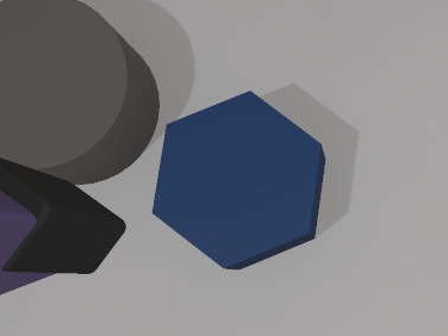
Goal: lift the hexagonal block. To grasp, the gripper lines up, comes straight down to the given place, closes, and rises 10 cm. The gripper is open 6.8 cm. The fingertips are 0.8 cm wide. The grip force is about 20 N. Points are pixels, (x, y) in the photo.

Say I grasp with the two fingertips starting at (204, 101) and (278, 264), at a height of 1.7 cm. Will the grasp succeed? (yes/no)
yes
